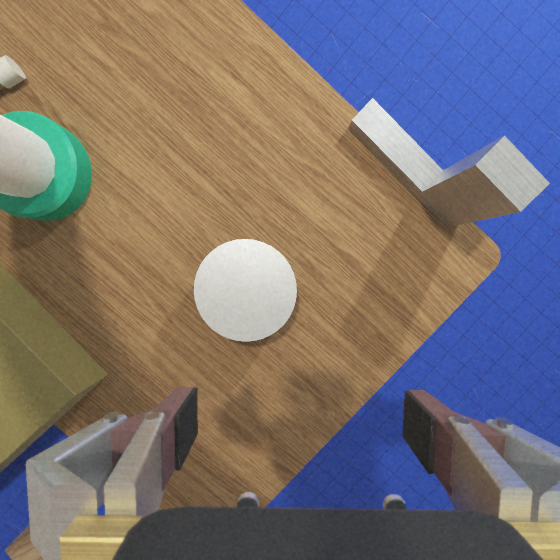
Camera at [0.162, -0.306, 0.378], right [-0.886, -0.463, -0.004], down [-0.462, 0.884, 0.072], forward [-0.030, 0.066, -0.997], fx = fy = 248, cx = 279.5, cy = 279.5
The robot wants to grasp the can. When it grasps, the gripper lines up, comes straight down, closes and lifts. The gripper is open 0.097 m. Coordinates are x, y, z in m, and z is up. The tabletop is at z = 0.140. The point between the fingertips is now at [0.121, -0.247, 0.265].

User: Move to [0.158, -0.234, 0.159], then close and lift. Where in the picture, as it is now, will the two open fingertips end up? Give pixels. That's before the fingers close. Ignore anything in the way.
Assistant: [193, 334] and [301, 336]

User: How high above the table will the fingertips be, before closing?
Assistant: 0.019 m

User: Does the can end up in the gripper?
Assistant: No.
